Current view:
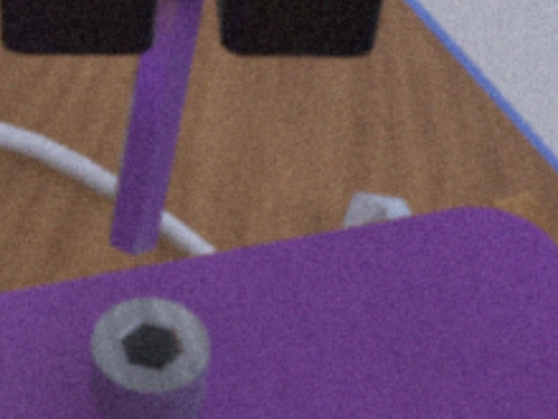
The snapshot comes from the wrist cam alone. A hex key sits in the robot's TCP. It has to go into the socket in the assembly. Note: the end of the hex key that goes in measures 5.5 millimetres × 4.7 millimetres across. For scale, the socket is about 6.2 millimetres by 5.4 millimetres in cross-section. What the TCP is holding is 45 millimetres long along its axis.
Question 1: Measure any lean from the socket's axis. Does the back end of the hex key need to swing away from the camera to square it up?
No
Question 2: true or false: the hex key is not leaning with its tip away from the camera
true
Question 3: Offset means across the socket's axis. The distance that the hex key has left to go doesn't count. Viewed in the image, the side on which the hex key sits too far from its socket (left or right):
Left
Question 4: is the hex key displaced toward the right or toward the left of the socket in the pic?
toward the left
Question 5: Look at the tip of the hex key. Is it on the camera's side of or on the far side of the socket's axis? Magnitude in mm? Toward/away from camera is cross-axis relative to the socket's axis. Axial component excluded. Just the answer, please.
Far side, 7.6 mm
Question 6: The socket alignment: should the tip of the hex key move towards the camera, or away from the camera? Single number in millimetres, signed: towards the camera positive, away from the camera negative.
7.6
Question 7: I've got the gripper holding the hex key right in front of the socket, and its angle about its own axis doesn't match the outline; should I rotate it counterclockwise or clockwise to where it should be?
Rotate it 14° counterclockwise.
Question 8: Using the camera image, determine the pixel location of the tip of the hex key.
(132, 239)
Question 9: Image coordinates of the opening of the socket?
(150, 344)
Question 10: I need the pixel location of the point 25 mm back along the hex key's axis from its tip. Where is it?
(165, 49)
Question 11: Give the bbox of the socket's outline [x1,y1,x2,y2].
[121, 321, 179, 367]
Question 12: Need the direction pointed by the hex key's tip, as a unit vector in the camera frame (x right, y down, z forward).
[-0.08, 0.75, 0.66]
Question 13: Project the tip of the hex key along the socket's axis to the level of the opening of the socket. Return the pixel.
(129, 283)
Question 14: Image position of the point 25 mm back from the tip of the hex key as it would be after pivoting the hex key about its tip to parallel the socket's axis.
(141, 58)
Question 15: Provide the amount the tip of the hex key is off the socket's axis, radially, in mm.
8.0 mm
